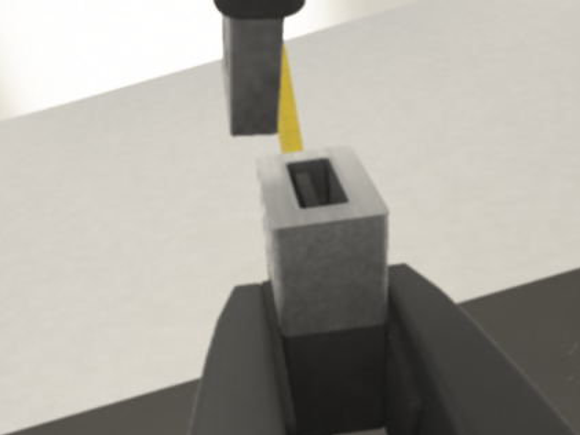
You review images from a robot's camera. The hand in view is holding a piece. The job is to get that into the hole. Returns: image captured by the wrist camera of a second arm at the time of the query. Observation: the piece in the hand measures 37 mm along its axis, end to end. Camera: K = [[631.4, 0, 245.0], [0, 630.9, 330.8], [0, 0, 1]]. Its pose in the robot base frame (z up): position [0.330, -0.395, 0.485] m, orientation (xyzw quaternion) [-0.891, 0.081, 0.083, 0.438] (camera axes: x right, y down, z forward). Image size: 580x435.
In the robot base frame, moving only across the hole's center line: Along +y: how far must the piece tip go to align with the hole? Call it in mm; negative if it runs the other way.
+0.4
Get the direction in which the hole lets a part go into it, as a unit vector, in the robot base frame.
[-0.11, -0.02, -0.99]
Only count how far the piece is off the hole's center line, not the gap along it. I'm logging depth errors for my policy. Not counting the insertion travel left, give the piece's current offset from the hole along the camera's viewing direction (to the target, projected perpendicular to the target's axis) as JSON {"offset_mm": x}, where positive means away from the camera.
{"offset_mm": -0.9}
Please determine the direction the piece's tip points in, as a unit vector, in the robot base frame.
[-0.21, 0.24, -0.95]
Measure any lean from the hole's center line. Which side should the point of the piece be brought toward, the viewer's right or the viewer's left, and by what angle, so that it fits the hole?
The viewer's right, 8°
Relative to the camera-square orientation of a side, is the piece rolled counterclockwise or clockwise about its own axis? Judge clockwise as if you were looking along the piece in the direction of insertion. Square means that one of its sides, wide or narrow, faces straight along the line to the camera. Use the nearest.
counterclockwise
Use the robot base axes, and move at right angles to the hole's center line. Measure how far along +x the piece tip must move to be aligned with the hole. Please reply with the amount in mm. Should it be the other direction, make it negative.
+6.2
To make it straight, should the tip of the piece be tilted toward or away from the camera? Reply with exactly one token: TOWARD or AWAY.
TOWARD
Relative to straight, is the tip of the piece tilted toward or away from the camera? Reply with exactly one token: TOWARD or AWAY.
AWAY
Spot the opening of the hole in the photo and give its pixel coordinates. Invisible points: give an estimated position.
(315, 182)
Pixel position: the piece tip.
(248, 101)
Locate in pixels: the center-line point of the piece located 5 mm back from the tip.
(249, 52)
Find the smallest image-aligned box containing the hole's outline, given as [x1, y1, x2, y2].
[285, 157, 350, 210]
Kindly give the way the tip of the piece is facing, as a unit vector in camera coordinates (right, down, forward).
[-0.01, 0.63, 0.78]
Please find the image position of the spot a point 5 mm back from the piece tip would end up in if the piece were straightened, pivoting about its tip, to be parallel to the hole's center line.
(242, 47)
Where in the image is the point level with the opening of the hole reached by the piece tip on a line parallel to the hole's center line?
(258, 191)
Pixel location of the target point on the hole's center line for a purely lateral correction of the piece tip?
(310, 91)
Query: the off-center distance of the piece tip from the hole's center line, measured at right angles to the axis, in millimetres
6.2
